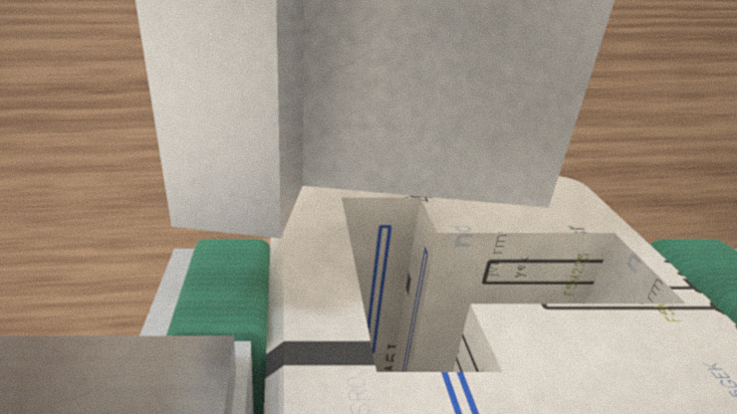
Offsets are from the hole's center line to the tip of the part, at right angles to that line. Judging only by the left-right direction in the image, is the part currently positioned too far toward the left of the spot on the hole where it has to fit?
Yes

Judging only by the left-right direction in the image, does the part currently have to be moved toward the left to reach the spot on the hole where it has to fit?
No

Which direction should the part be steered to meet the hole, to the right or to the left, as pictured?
It should be steered to the right.

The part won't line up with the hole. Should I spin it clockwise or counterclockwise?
Spin it 13° counterclockwise.

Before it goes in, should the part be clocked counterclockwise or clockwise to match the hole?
counterclockwise
